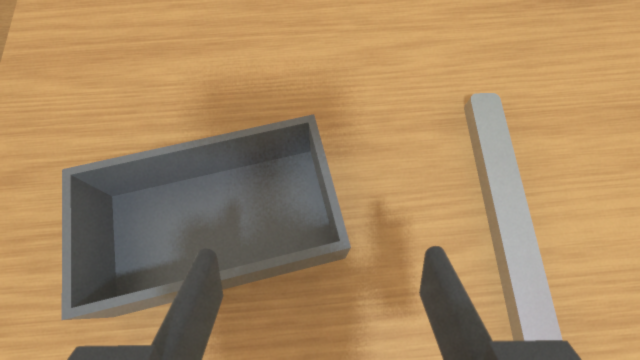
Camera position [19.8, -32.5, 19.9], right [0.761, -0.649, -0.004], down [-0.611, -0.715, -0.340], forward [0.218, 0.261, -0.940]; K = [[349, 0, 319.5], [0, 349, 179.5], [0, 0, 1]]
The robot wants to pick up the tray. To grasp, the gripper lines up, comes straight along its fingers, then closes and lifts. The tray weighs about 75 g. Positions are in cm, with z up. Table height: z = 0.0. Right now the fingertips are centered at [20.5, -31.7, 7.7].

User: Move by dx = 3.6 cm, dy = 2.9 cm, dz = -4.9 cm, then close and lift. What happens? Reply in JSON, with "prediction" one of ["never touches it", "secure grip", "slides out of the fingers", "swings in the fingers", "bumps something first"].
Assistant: {"prediction": "secure grip"}

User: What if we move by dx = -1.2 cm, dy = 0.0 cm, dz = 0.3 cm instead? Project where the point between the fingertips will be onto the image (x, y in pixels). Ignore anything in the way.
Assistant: [292, 297]

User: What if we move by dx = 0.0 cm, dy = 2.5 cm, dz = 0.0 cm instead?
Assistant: [277, 216]

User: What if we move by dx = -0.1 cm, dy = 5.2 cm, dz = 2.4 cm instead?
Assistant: [211, 136]

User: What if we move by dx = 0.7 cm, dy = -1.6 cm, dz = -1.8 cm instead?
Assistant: [361, 297]
